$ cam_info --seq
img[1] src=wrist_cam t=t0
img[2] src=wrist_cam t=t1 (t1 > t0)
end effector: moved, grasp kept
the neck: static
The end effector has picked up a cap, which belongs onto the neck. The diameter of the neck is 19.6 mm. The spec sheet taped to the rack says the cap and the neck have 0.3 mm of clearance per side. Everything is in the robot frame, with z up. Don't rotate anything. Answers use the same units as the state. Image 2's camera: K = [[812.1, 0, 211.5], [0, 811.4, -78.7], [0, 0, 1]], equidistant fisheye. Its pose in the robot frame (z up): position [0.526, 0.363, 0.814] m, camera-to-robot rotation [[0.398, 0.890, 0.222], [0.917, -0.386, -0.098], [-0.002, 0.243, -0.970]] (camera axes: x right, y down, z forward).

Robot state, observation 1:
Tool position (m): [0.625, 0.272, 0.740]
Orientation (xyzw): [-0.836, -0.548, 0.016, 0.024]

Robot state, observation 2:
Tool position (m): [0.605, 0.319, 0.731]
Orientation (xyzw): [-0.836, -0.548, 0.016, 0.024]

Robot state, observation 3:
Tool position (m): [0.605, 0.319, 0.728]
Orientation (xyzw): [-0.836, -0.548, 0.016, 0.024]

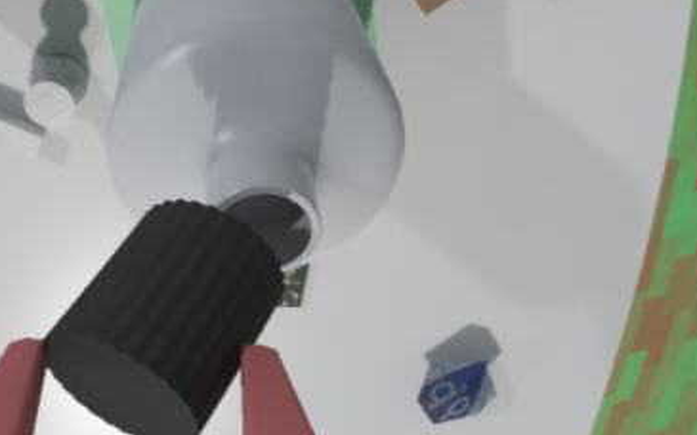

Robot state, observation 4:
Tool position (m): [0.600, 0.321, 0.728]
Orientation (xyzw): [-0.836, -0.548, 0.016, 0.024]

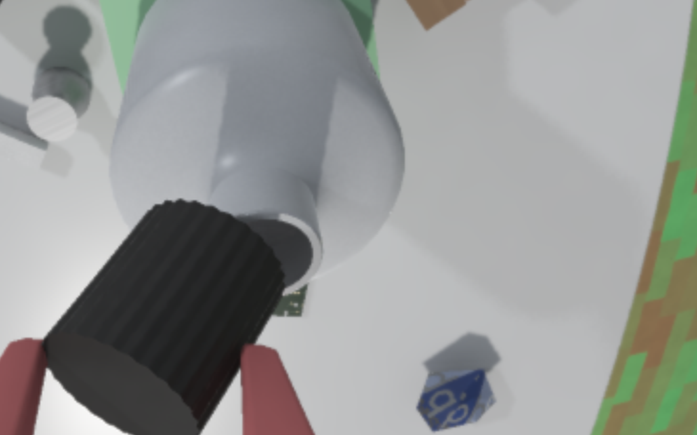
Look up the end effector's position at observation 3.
[0.605, 0.319, 0.728]
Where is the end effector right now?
[0.600, 0.321, 0.728]
